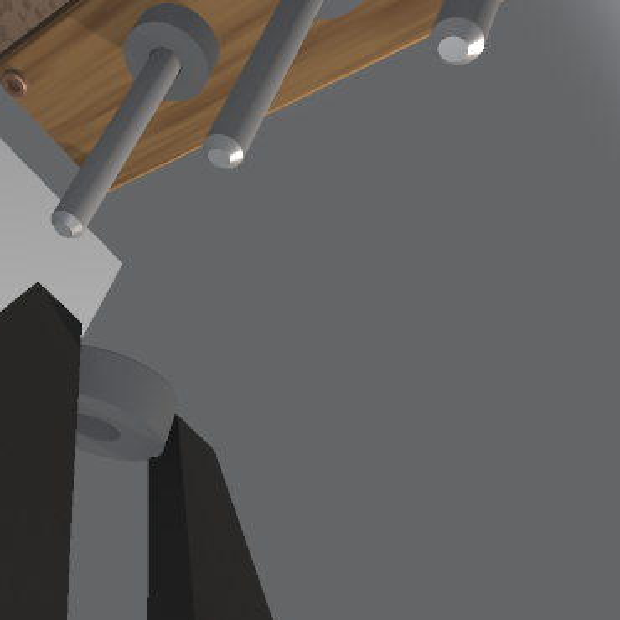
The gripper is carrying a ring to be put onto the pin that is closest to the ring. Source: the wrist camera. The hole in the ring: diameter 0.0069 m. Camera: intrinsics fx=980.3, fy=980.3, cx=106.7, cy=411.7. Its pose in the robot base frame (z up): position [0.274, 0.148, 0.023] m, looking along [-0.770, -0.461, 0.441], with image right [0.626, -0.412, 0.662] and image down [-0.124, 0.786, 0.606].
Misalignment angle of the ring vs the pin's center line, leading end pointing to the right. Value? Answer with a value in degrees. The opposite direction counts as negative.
-8
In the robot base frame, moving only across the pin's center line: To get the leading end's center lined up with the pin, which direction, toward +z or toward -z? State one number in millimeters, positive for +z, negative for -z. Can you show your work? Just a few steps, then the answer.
Move to the right ≈ -0.8 mm, along [0.48, -0.01, 0.88]
Move further from the camera ≈ 1.2 mm, along [-0.87, 0.01, 0.48]
z: -0.8 × 0.88 + 1.2 × 0.48 = -0.1 mm
Answer: -0.1
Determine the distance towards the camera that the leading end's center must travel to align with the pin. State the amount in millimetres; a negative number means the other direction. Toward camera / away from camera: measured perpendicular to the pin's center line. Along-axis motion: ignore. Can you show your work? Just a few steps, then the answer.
Leading end at (108, 382), pin at (218, 158)
Gap along the axis ≈ 41.2 mm
Pushed straight on, it lands at (226, 155)
Its miss has a component of 6.0 px nearer to the camera
Scale that way ≈ 5.16 px/mm
Offset = 6.0 / 5.16 = 1.2 mm
Answer: -1.2
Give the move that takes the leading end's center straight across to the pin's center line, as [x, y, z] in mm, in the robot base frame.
[-1.4, 0.0, -0.1]
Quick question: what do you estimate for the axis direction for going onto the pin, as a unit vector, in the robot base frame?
[-0.02, -1.00, 0.00]
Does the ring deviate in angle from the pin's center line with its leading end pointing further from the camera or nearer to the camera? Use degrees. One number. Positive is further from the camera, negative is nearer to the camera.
-6
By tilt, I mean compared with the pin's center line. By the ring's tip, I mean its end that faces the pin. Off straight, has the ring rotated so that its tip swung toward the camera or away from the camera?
Toward the camera
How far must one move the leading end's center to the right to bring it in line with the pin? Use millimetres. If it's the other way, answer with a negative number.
-0.8
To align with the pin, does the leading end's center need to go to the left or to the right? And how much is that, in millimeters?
left, 0.8 mm
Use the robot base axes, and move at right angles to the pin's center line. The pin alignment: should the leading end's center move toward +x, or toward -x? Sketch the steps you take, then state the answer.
Move to the right ≈ -0.8 mm, along [0.48, -0.01, 0.88]
Move further from the camera ≈ 1.2 mm, along [-0.87, 0.01, 0.48]
x: -0.8 × 0.48 + 1.2 × -0.87 = -1.4 mm
Answer: -x
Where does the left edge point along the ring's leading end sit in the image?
(40, 356)
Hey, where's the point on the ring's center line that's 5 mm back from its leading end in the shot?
(95, 418)
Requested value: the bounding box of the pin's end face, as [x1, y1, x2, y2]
[208, 148, 230, 167]
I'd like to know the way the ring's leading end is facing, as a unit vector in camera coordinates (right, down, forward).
[0.30, -0.87, 0.38]
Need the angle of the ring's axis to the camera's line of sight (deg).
66°
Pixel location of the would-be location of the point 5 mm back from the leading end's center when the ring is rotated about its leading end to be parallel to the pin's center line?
(91, 414)
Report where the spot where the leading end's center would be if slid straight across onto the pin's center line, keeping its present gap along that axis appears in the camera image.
(100, 383)
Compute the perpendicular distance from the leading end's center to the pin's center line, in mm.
1.4 mm
